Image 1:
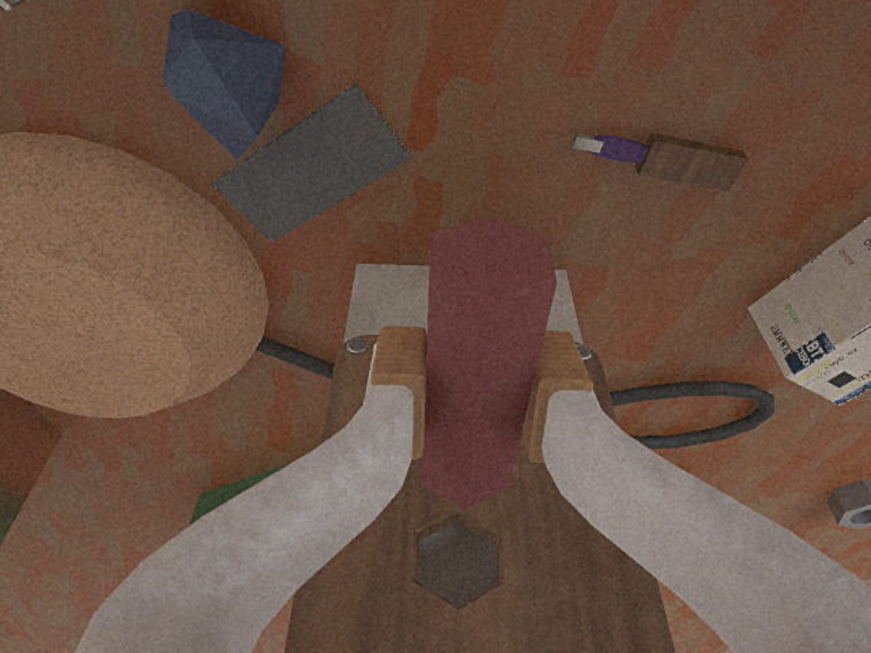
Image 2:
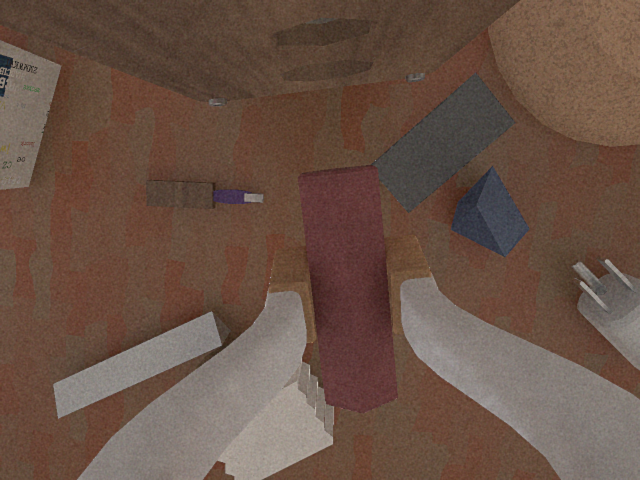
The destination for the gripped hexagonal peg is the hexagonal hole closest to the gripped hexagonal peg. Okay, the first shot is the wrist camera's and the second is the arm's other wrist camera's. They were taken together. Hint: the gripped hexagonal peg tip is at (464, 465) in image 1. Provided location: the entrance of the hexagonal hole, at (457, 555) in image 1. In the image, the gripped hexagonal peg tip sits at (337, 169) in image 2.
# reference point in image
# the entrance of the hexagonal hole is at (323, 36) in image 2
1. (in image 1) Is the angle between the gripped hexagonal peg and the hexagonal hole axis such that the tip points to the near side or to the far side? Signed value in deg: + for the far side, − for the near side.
0

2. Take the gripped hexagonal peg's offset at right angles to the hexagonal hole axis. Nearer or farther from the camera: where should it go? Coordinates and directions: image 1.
nearer

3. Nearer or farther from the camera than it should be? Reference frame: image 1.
farther

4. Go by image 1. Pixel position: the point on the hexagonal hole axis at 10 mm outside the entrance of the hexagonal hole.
(460, 533)

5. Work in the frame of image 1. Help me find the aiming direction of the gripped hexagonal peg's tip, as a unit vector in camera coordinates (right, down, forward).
[-0.03, 0.71, 0.70]

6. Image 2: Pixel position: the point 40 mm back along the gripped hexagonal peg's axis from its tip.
(356, 351)

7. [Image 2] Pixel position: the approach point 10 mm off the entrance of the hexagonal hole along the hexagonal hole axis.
(329, 94)

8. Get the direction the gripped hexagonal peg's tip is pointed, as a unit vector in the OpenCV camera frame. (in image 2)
[-0.11, -0.98, -0.19]

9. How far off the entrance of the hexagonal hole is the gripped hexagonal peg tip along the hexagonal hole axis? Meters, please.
0.0238 m

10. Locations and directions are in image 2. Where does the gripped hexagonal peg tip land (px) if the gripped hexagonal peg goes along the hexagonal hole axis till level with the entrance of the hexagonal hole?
(324, 45)

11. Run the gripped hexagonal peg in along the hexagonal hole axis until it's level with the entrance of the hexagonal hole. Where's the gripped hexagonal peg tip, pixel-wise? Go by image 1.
(457, 525)
